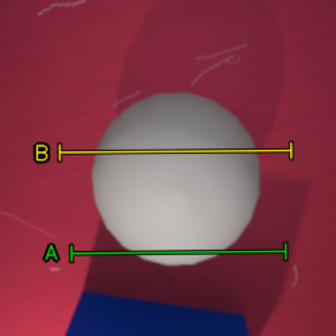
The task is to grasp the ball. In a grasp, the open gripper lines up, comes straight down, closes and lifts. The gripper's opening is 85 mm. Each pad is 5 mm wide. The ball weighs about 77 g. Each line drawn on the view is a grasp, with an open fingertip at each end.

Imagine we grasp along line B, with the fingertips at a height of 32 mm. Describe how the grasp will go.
It's held firmly, and lifts cleanly.
